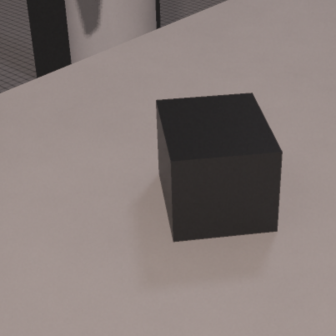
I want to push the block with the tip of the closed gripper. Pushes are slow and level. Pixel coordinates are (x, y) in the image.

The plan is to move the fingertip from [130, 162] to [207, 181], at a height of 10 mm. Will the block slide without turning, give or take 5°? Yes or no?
No
